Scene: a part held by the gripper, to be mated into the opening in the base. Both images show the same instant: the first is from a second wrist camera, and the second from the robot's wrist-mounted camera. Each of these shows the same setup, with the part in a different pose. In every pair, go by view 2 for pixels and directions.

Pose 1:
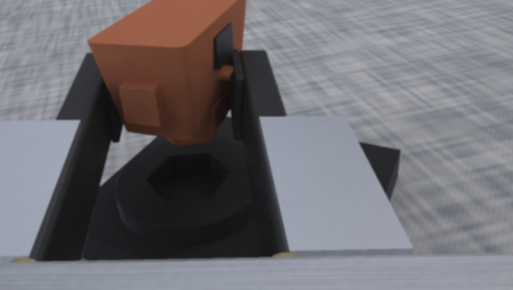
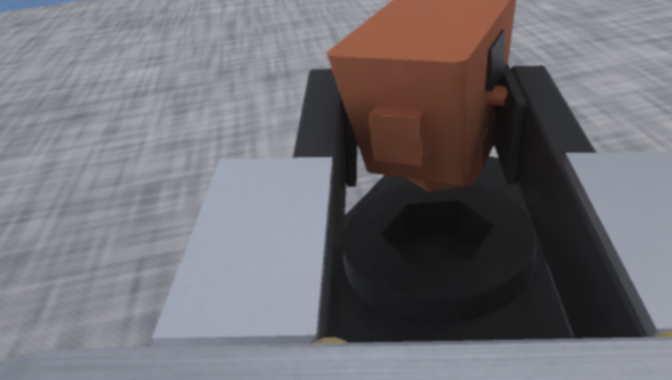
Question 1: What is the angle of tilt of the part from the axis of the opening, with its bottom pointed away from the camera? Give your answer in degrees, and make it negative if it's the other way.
0

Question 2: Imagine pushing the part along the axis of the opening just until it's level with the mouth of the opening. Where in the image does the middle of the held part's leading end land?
[445, 220]

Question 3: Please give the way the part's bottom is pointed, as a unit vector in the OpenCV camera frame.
[0.10, 0.89, 0.44]

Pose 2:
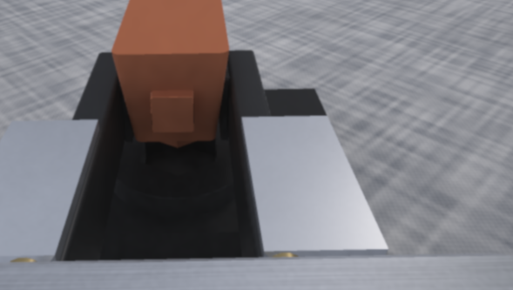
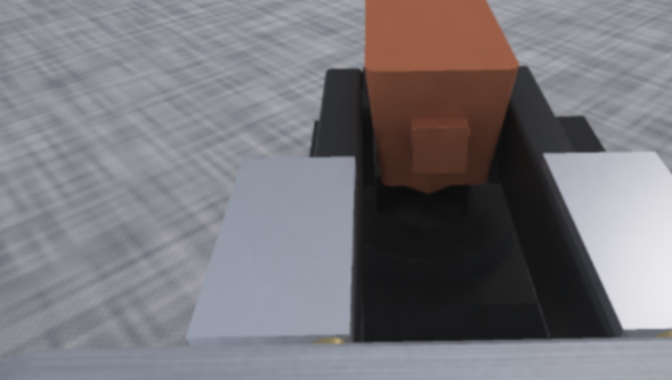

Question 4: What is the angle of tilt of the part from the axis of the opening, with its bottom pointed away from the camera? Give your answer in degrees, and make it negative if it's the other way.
0

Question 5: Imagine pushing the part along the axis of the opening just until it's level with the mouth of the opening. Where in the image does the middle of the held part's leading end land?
[424, 193]

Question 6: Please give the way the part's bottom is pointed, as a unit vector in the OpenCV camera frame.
[0.01, 0.87, 0.50]

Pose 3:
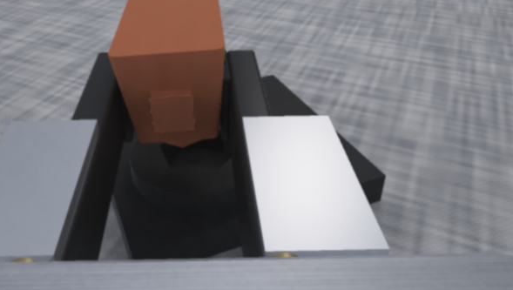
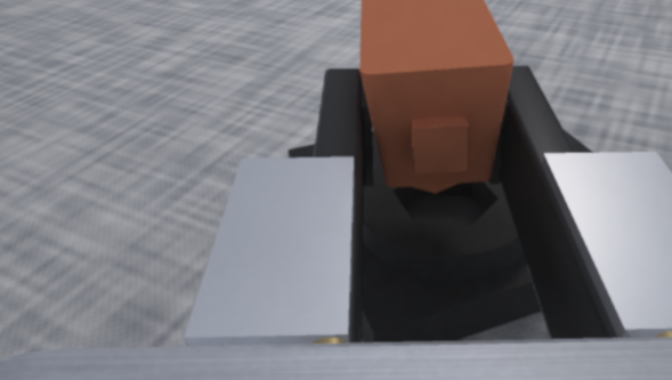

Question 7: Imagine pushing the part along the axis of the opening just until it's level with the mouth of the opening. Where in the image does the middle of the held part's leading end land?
[430, 213]

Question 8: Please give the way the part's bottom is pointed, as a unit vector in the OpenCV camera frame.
[0.07, 0.87, 0.49]

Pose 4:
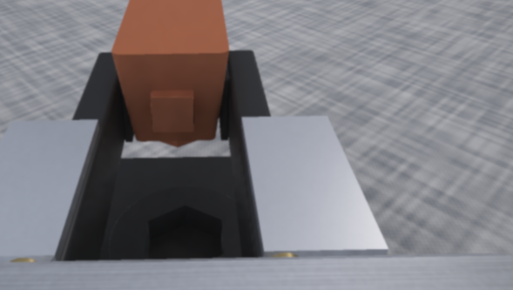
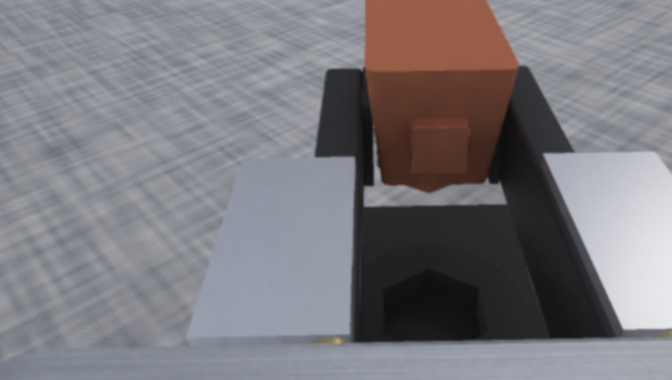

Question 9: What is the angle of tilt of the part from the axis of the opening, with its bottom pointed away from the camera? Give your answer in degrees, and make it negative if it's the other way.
0

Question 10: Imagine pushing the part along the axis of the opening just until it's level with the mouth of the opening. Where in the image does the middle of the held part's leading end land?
[422, 258]

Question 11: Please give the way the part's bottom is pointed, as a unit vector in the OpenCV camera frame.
[0.01, 0.87, 0.50]

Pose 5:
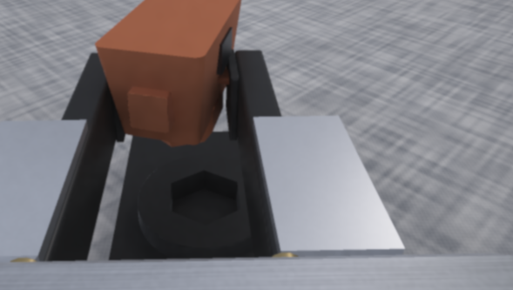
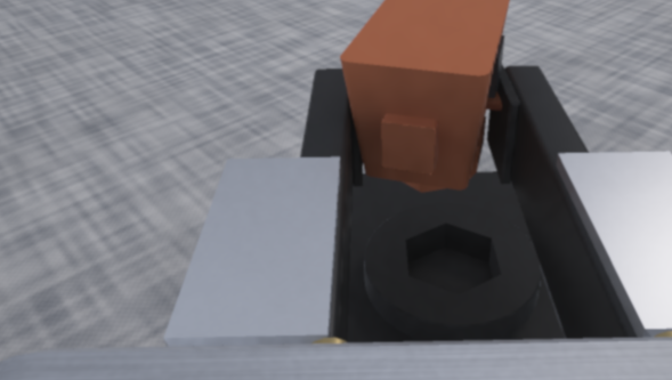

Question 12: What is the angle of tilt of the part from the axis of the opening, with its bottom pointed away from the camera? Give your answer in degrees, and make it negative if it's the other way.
0

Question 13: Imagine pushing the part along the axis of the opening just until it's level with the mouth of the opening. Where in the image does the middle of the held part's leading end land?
[426, 262]

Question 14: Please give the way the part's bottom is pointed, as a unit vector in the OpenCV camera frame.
[0.01, 0.87, 0.50]
